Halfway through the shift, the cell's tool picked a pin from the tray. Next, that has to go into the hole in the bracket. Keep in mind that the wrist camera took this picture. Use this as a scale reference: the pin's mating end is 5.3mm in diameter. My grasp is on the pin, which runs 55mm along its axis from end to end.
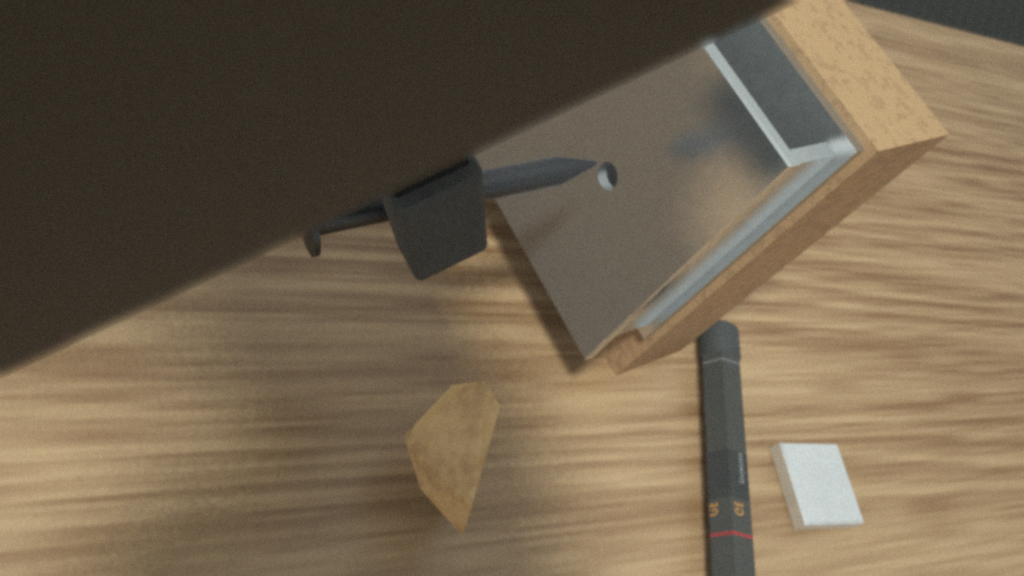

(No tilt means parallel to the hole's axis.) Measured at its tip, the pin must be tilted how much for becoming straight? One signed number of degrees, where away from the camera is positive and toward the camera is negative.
+12°

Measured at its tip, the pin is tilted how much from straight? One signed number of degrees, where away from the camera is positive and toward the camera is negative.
-12°

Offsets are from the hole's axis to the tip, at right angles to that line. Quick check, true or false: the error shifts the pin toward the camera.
True

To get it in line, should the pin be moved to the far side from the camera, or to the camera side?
To the far side from the camera, 8.2 mm.

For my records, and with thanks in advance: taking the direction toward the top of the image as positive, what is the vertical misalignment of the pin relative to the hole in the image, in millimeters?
+2.9 mm
